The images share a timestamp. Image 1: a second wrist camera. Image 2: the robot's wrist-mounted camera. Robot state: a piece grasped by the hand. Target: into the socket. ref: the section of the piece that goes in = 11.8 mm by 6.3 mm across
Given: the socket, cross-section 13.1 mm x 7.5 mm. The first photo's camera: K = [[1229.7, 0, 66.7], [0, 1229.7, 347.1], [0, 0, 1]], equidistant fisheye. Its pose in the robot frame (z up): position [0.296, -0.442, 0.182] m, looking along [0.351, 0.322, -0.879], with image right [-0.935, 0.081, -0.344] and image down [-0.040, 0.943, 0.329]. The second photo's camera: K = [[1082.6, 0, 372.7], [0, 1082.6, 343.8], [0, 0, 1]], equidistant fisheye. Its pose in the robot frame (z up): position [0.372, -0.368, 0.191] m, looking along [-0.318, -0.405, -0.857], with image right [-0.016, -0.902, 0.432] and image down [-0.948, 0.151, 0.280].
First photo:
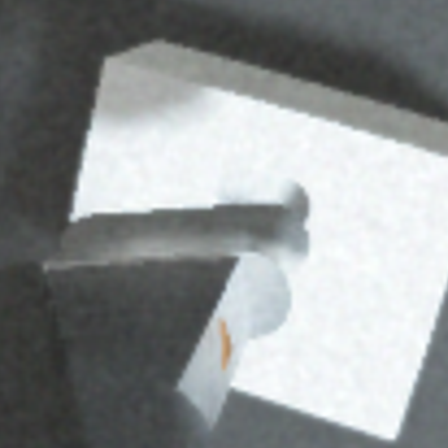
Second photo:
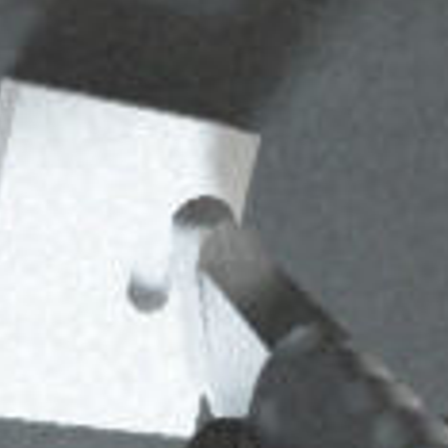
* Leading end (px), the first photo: [193, 230]
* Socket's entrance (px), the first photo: [263, 199]
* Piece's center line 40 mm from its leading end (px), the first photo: [101, 375]
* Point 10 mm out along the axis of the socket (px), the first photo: [247, 217]
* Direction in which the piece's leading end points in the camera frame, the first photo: [0.29, -0.40, 0.87]
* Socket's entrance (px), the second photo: [152, 275]
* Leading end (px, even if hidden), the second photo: [201, 285]
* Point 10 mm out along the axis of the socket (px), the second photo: [168, 289]
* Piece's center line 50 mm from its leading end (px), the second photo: [313, 430]
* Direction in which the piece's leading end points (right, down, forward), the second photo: [-0.36, -0.34, 0.87]
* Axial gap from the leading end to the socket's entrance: 22.9 mm
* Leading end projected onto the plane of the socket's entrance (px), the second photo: [159, 252]
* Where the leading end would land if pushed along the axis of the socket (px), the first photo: [236, 188]
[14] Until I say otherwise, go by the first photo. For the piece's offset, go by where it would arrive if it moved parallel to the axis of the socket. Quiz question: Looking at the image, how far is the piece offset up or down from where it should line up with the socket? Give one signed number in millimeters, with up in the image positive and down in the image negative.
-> +1.2 mm
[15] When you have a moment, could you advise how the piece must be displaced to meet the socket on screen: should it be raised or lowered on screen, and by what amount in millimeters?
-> Lowered, 1.2 mm
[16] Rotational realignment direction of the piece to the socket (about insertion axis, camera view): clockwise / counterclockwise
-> clockwise
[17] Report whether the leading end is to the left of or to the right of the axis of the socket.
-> Left
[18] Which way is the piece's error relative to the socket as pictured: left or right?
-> Left
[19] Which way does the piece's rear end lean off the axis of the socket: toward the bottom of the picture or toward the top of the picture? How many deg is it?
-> Down, 4°
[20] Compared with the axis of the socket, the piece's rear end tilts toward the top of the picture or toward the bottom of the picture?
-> Down
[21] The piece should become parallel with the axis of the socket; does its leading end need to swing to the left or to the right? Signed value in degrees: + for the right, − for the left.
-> 3
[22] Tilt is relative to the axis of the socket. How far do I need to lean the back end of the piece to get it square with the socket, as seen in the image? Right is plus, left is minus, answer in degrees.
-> -3°
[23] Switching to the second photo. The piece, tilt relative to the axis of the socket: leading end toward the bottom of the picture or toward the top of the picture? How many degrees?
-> Up, 3°
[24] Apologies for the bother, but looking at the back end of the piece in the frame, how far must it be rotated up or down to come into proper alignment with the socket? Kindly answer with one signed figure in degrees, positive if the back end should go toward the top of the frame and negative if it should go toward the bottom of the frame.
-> +3°
